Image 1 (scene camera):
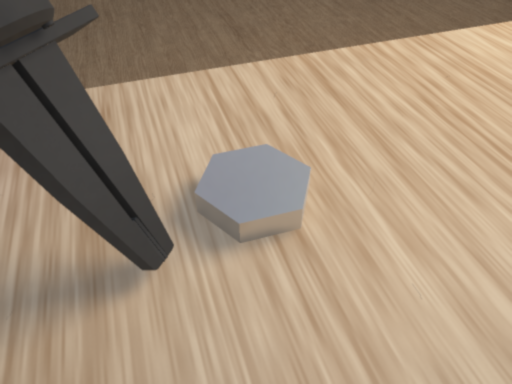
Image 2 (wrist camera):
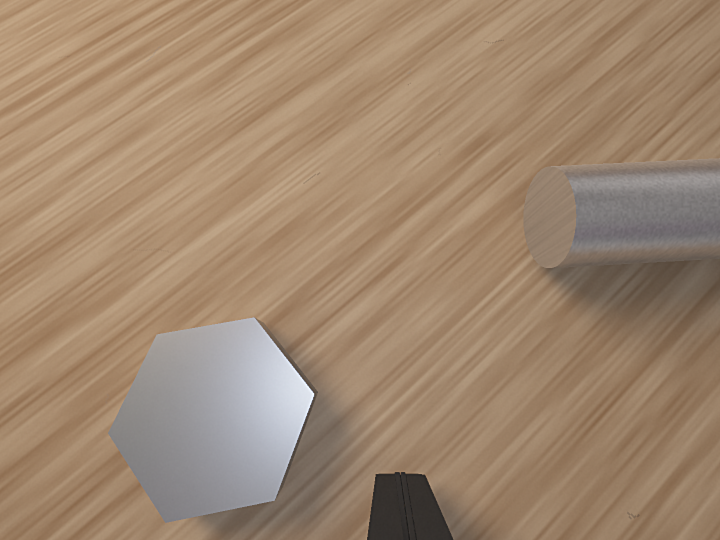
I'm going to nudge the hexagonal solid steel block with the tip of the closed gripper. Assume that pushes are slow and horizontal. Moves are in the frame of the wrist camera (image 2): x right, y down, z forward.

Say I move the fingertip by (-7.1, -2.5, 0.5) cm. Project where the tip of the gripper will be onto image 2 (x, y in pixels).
(205, 405)

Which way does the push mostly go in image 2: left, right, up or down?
left

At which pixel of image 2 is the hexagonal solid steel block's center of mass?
(220, 411)

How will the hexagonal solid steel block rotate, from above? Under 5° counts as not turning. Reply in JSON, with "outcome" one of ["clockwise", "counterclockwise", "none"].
{"outcome": "none"}
